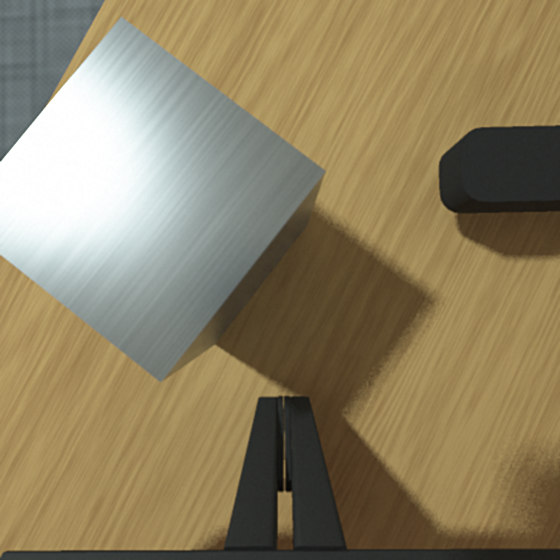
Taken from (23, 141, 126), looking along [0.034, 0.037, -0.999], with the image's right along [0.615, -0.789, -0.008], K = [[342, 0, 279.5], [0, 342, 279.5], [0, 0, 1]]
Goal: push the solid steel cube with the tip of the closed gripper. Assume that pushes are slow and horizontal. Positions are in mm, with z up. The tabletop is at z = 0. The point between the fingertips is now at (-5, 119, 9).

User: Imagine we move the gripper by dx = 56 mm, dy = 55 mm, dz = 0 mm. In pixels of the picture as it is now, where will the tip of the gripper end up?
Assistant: (258, 173)

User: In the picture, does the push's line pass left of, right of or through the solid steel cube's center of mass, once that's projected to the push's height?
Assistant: Right of it

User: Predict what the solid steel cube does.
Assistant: It slides, and turns counterclockwise by about 30° (seen from above).

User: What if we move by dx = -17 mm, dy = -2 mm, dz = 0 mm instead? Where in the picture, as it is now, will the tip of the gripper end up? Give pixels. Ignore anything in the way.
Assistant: (256, 447)
